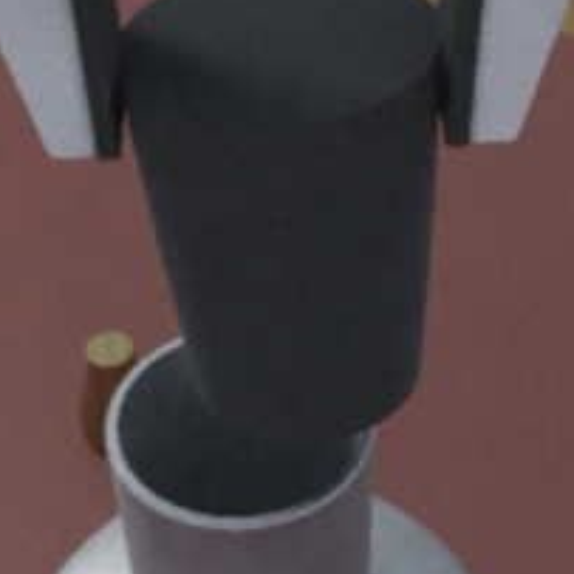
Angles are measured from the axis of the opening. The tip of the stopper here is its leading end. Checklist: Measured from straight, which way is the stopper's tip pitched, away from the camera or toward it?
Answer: The tip is pitched 5° toward the camera.
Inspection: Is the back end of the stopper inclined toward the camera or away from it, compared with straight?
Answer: The back end is inclined 5° away from the camera.
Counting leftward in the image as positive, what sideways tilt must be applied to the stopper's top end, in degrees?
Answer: -3°
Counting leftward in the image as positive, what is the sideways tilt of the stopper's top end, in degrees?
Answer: 3°
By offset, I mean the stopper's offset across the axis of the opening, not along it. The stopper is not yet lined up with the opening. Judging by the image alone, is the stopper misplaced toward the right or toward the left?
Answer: Toward the right
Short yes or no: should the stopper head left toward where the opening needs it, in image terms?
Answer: Yes
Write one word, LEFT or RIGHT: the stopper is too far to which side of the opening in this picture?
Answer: RIGHT
